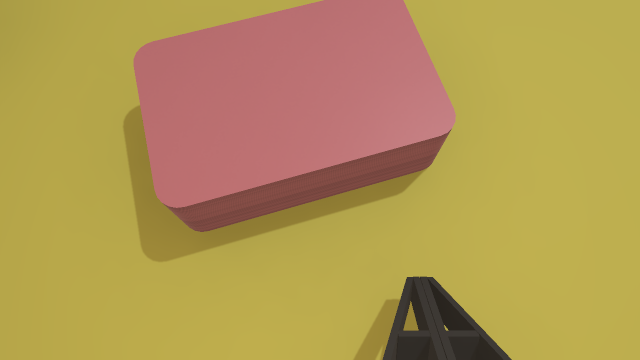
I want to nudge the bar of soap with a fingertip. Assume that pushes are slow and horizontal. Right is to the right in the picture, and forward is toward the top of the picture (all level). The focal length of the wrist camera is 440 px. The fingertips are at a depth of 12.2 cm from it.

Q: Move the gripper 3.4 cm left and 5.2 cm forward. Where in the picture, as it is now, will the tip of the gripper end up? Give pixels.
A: [298, 124]

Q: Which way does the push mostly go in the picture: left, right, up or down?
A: up

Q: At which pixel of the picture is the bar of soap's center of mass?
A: [292, 108]

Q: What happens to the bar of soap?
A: It slides along with almost no turn.

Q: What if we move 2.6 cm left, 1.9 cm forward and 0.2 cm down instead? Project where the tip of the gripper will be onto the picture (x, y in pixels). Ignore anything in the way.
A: [325, 224]

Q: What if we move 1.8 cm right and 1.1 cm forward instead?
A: [477, 249]
